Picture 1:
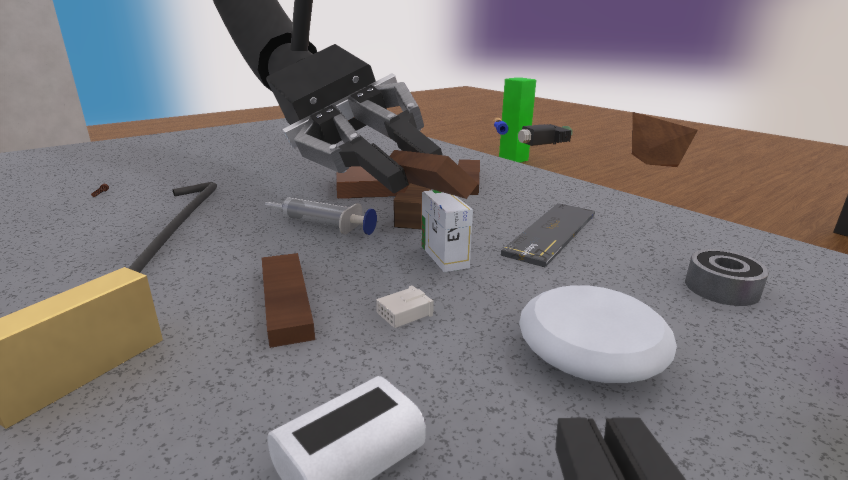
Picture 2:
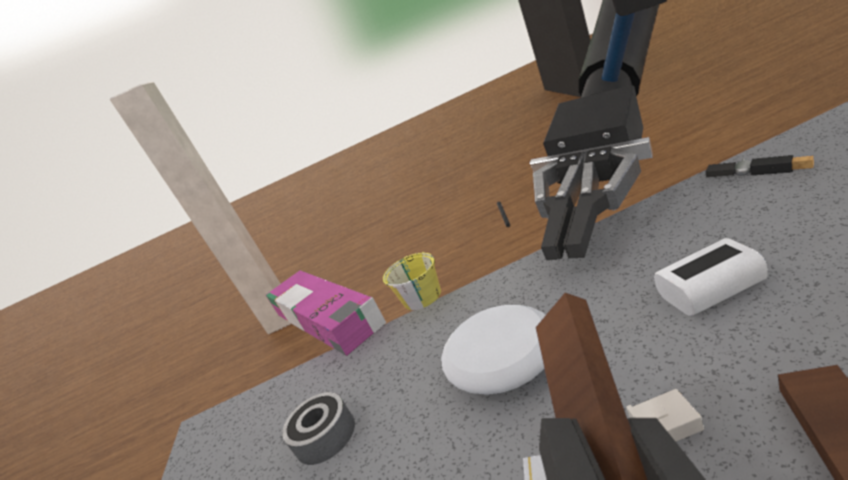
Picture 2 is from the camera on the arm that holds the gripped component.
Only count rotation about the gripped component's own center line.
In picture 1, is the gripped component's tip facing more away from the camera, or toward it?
toward
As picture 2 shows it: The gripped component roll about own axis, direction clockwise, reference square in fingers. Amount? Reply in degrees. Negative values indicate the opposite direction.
+24
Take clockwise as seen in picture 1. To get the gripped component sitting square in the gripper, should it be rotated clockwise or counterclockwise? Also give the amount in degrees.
clockwise, 24°
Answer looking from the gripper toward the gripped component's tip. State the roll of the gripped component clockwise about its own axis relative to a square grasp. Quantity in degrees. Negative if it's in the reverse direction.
+24
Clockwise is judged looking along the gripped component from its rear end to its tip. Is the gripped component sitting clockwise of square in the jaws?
yes
